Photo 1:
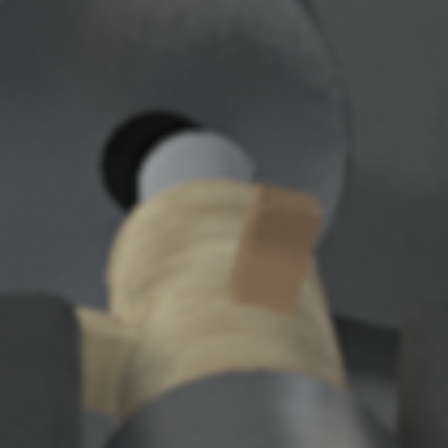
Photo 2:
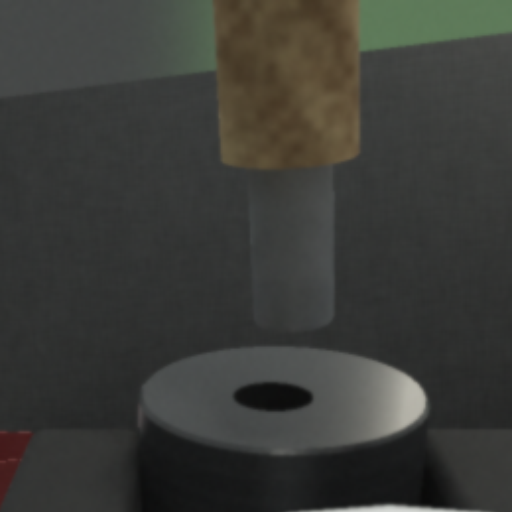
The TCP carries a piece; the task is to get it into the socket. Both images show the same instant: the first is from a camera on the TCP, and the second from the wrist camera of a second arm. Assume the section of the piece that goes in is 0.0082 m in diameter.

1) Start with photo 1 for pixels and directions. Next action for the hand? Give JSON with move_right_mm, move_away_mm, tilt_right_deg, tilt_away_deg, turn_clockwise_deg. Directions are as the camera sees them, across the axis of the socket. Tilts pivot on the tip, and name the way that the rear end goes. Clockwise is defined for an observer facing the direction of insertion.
{"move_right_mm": -2.7, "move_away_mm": 0.7, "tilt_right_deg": 0, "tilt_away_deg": -4, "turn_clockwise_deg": 0}
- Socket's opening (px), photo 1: (157, 166)
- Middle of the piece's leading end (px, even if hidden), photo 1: (197, 186)
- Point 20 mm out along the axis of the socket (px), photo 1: (167, 249)
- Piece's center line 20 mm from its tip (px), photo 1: (214, 297)
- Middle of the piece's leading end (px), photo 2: (293, 319)
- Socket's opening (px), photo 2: (273, 396)
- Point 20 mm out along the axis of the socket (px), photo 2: (279, 208)
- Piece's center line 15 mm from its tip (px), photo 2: (290, 169)
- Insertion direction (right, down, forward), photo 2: [0.00, 0.90, 0.43]
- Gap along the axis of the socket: 9.2 mm
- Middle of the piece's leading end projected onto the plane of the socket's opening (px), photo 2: (290, 403)
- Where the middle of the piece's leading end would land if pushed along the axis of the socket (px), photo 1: (191, 151)
